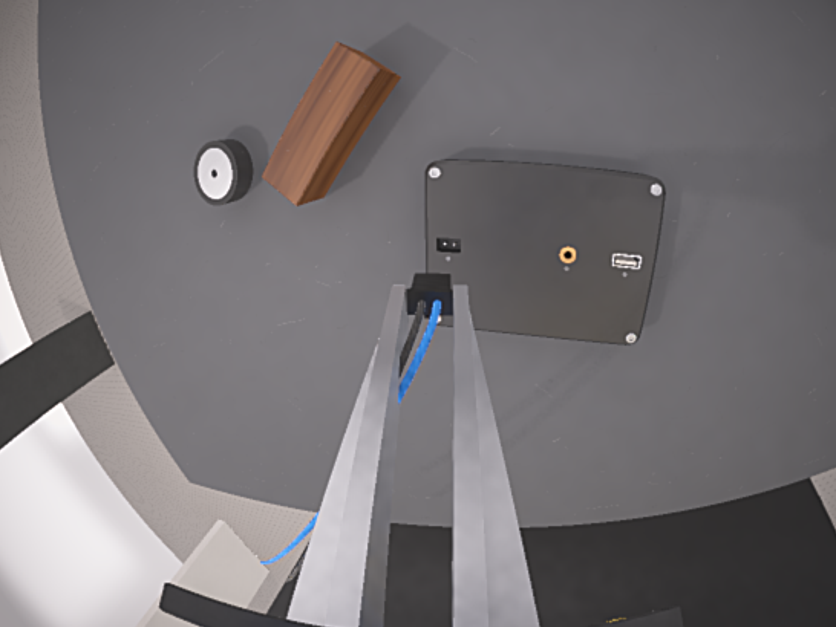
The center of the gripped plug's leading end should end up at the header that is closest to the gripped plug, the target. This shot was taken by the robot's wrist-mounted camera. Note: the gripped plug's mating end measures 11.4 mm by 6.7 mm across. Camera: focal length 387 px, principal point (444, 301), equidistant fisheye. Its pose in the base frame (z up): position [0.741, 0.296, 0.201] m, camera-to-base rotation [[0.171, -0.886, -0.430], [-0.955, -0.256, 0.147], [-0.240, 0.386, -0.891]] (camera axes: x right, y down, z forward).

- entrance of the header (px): (448, 245)
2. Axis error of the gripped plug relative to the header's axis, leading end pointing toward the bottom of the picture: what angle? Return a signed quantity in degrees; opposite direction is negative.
0
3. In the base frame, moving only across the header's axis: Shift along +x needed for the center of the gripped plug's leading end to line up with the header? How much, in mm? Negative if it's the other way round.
-5.2
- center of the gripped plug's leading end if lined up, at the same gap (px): (406, 291)
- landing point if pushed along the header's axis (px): (466, 238)
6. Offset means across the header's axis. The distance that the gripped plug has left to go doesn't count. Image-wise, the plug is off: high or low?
High
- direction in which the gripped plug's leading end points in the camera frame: [0.02, -0.40, 0.92]
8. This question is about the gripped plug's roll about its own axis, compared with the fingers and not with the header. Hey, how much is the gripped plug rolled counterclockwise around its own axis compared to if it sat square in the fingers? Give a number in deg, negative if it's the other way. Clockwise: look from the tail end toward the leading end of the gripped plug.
-1
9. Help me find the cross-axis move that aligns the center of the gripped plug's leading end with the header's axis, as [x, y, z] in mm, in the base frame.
[-5.2, 7.8, 0.0]
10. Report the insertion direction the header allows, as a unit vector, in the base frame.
[0.00, 0.00, -1.00]
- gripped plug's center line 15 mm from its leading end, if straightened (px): (418, 301)
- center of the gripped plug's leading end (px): (432, 282)
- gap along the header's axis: 58.4 mm
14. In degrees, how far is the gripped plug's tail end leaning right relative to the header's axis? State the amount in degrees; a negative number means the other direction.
+13
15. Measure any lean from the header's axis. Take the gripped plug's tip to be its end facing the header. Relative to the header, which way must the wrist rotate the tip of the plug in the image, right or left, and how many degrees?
Right, 13 degrees
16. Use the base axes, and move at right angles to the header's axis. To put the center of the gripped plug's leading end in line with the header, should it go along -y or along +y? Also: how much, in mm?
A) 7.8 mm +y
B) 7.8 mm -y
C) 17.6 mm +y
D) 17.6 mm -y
A
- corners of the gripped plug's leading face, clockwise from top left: (414, 272), (450, 273), (450, 293), (414, 292)
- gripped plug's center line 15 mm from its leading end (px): (430, 302)
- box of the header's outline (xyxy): [436, 237, 460, 253]
